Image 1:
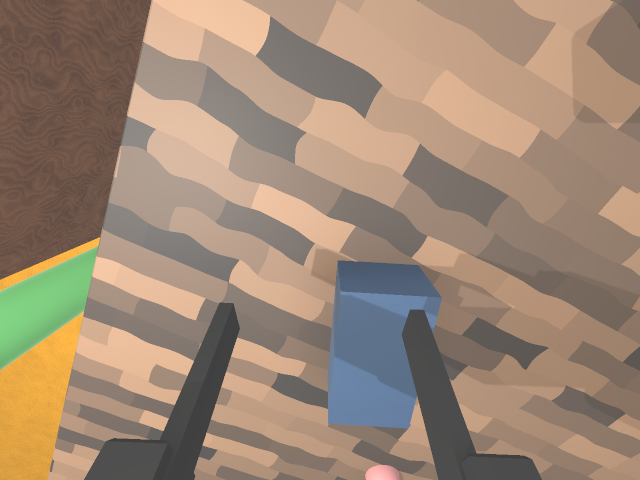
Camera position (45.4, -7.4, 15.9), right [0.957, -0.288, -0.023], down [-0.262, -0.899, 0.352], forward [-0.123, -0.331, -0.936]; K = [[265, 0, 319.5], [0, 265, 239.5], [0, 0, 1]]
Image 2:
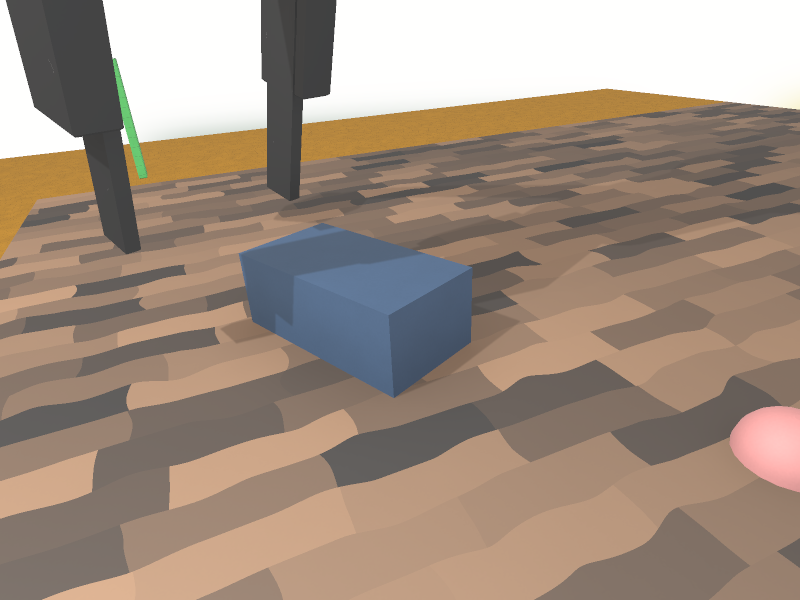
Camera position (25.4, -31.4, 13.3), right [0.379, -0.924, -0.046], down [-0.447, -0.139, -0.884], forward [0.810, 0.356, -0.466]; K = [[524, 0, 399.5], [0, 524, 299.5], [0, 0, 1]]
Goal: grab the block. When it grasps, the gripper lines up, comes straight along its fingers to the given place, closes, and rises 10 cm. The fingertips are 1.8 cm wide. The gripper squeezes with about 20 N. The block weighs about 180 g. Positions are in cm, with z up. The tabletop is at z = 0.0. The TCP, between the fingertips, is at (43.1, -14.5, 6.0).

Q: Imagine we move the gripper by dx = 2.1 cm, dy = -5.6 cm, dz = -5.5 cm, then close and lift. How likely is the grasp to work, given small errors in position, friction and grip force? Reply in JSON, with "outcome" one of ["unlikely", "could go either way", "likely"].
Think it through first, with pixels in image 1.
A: Open fingertips: (319, 323) and (427, 327)
Their height above the table: 0.5 cm
Way in: clear.
The fingers overlap it by 3.7 cm from their tips.
Width at the pads: 5.3 cm
Once gripped, the pads press on it head-on.
Weight: about 180 g
Center of mass: (373, 344)
The pads can hold that.
Answer: {"outcome": "likely"}
